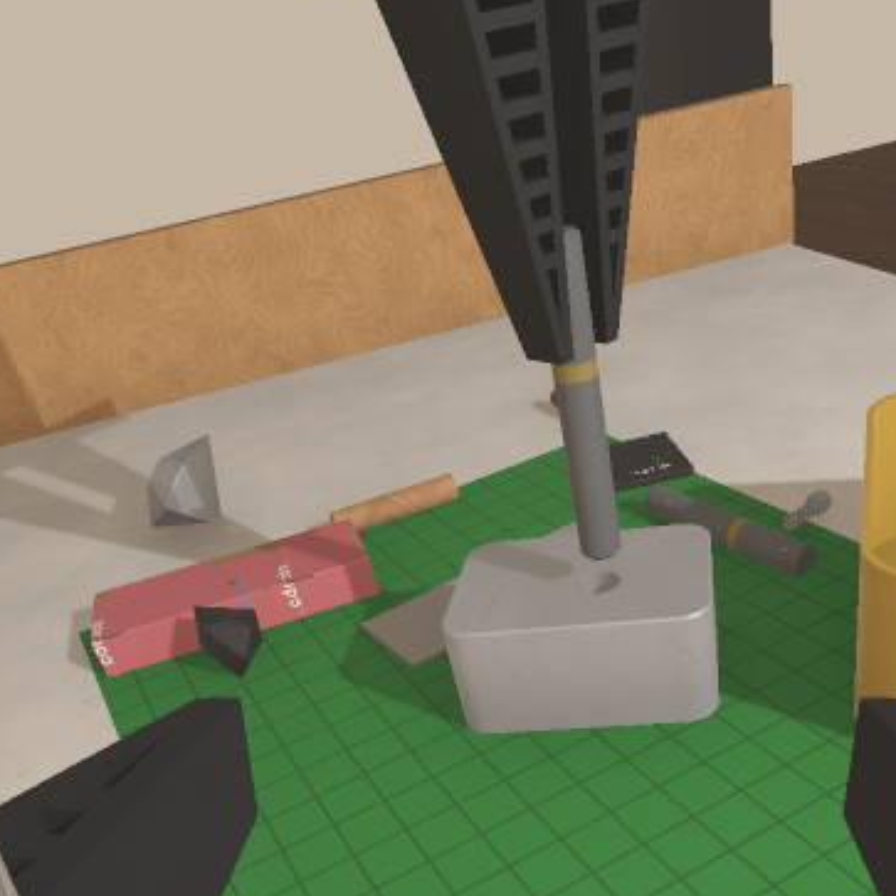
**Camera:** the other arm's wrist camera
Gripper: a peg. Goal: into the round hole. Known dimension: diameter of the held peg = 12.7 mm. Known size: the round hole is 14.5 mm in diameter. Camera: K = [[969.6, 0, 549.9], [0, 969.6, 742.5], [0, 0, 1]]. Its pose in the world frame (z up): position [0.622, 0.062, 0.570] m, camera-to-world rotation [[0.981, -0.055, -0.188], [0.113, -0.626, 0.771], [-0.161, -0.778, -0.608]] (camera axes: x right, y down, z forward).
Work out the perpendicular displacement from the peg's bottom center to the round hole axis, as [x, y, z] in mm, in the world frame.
[-2.8, 1.5, 0.0]

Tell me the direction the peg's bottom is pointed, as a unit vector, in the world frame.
[0.00, 0.00, -1.00]

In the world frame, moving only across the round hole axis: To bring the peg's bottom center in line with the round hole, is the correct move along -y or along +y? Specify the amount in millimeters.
+y, 1.5 mm

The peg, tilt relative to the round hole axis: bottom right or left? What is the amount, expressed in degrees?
0 degrees

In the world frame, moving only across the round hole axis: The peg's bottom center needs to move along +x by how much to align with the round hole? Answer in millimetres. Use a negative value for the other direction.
-2.8

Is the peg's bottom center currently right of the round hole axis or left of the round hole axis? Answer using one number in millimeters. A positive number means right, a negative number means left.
+2.5

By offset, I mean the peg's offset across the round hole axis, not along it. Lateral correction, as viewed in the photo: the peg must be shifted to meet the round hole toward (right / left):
Left
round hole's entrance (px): (597, 582)
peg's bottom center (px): (601, 552)
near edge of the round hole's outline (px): (599, 593)
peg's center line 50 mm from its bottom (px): (578, 392)
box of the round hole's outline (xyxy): [575, 570, 620, 593]
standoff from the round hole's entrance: 11.2 mm
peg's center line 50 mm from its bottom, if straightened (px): (578, 392)
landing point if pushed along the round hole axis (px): (606, 583)
